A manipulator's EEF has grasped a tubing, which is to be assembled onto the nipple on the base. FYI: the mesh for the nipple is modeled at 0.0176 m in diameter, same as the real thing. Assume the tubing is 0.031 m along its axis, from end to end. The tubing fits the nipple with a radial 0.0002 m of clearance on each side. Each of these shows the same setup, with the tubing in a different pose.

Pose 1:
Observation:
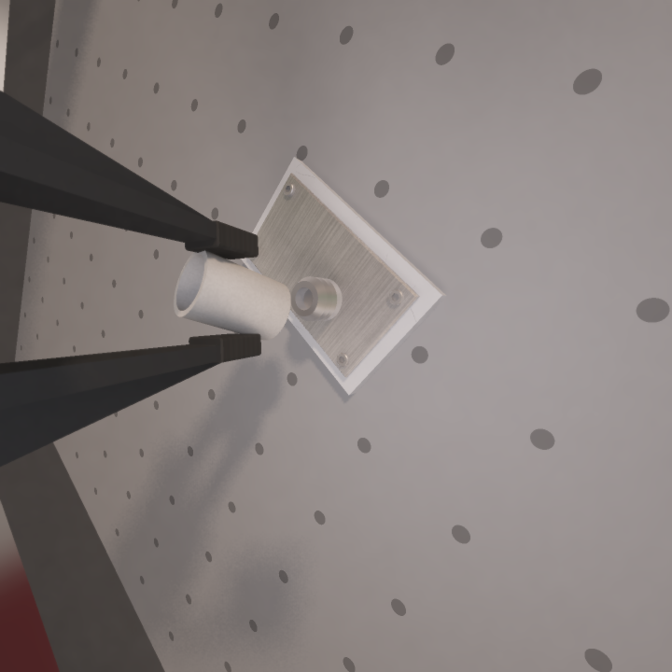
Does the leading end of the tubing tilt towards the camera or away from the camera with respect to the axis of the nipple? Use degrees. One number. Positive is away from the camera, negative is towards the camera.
-11.6
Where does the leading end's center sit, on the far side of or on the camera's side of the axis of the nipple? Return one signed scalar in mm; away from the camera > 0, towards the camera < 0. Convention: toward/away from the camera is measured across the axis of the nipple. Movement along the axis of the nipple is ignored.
4
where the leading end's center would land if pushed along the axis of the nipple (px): (295, 311)

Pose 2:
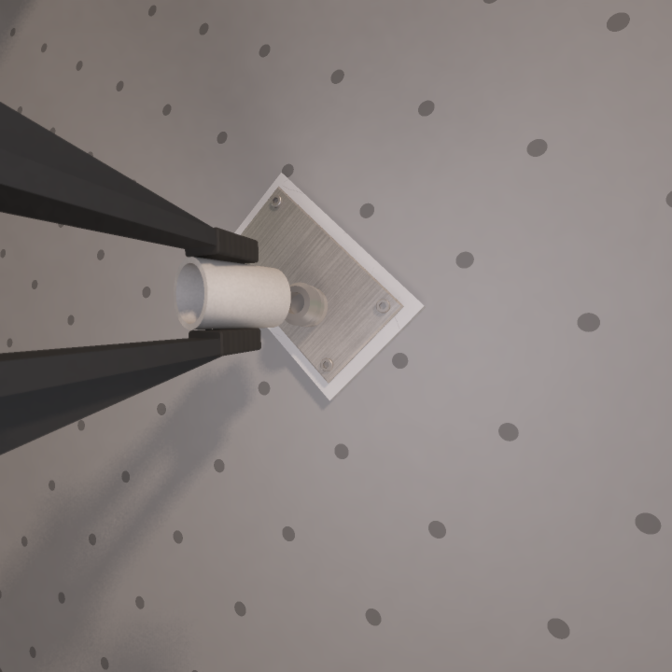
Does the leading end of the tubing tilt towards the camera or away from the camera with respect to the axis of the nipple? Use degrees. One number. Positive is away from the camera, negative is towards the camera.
-18.3
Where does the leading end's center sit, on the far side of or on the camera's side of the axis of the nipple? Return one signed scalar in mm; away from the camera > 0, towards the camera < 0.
3
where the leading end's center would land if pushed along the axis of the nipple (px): (288, 302)

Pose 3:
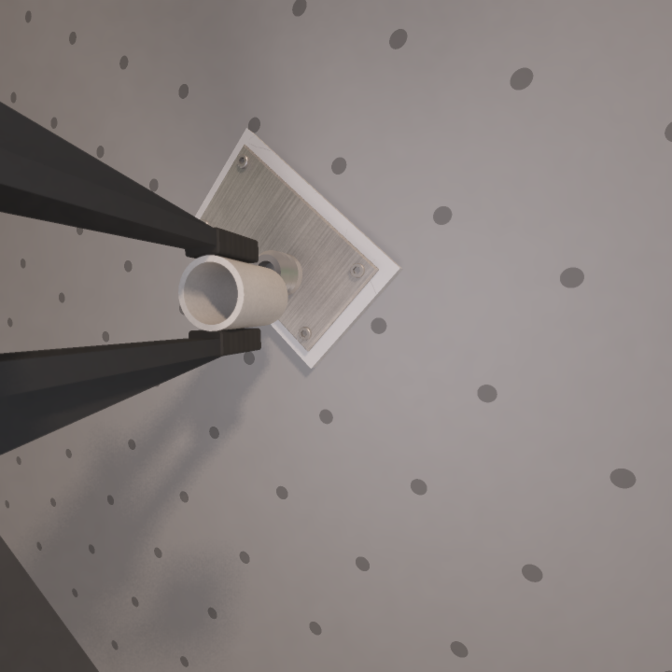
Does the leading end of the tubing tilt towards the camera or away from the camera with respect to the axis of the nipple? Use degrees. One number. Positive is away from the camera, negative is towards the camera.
7.6
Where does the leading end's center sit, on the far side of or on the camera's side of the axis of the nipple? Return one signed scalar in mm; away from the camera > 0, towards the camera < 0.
-2
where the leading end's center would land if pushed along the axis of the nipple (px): (268, 296)

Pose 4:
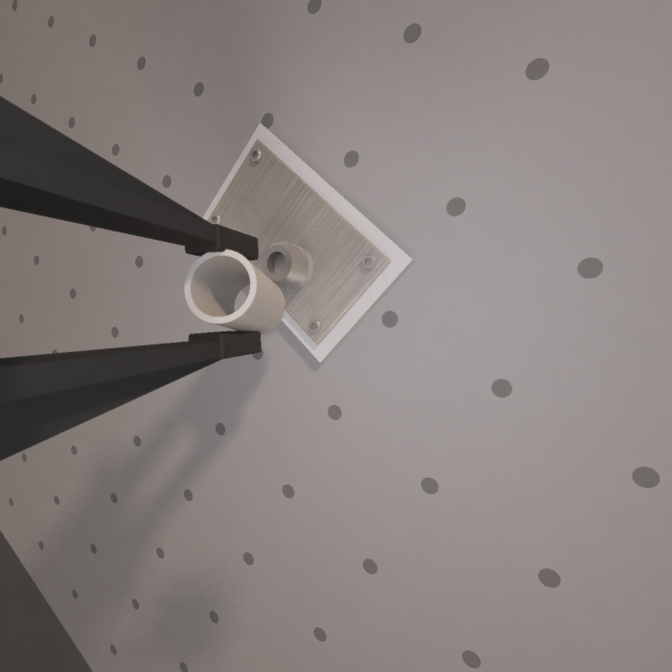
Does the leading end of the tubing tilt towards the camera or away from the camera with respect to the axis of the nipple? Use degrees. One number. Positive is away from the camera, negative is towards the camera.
15.9
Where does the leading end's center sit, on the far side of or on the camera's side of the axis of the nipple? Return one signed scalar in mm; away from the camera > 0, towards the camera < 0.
2
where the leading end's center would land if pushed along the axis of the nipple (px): (266, 306)

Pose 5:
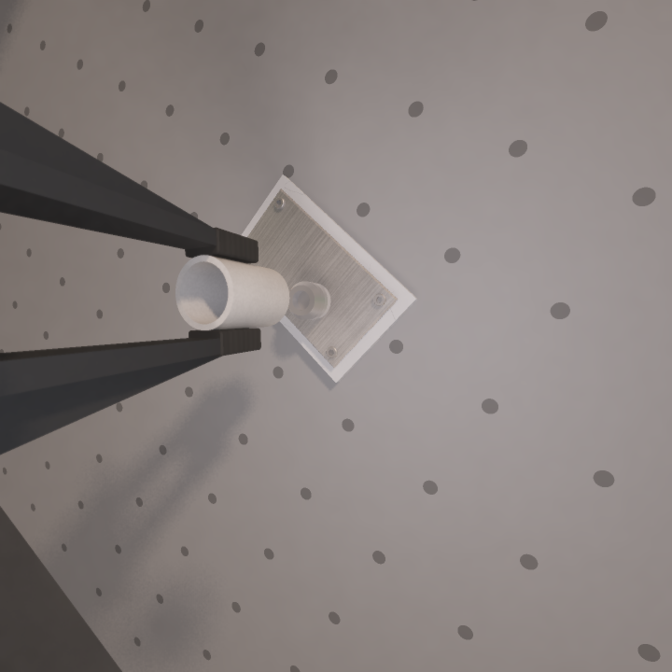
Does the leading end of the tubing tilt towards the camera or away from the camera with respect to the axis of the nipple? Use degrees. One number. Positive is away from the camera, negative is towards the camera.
0.0
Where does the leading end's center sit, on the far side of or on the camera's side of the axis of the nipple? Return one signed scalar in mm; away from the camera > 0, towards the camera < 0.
0
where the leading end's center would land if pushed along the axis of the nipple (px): (300, 300)

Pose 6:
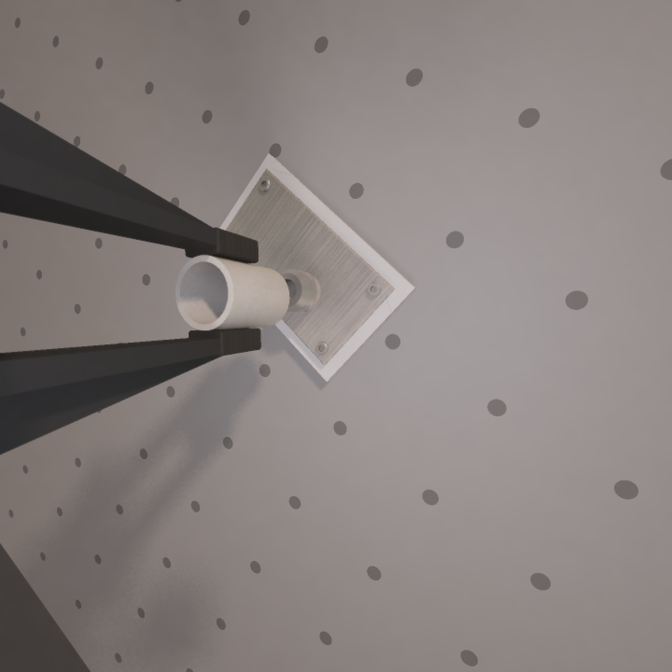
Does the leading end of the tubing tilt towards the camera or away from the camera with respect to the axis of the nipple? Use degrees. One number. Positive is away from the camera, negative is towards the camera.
0.0
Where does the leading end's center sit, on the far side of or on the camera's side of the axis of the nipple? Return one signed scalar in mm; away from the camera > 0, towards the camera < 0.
1
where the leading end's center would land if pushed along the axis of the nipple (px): (283, 299)

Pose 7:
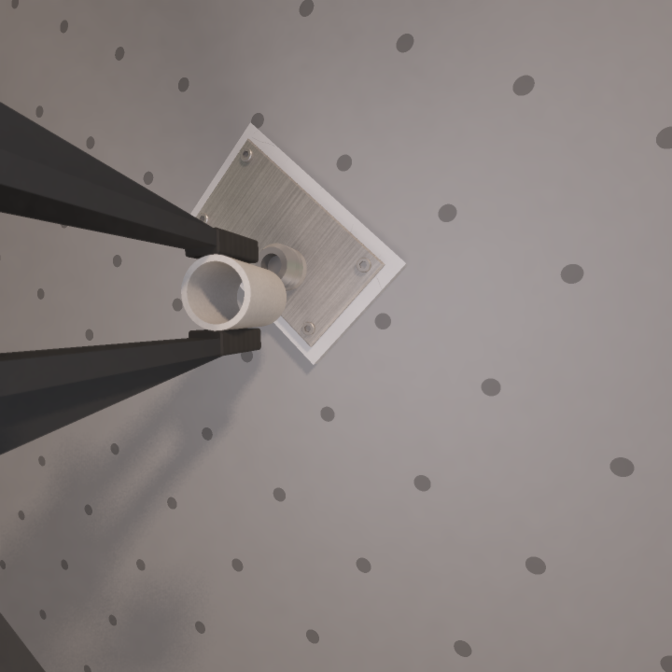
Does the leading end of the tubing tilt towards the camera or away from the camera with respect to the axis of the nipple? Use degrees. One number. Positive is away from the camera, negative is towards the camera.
8.5
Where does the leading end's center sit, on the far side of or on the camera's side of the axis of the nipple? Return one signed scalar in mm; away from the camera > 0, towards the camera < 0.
1
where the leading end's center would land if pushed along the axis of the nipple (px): (264, 297)

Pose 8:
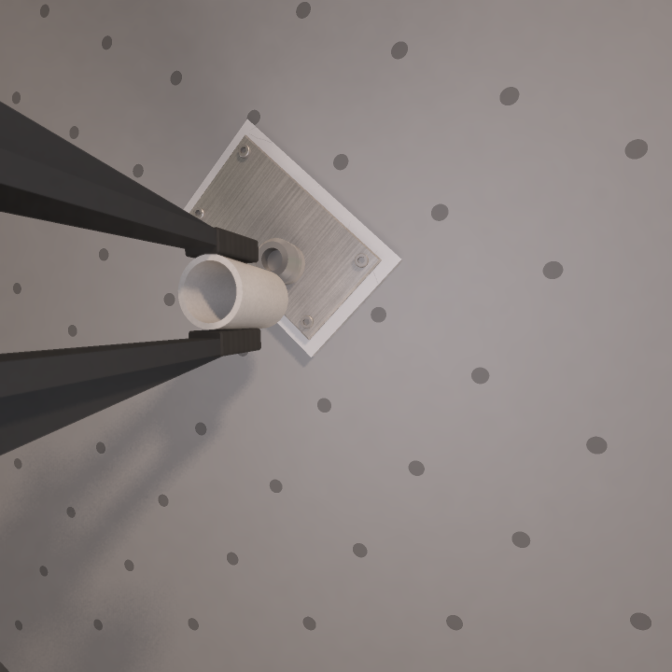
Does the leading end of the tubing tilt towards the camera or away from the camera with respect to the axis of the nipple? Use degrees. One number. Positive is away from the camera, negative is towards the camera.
-1.7
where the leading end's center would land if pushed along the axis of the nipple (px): (269, 300)
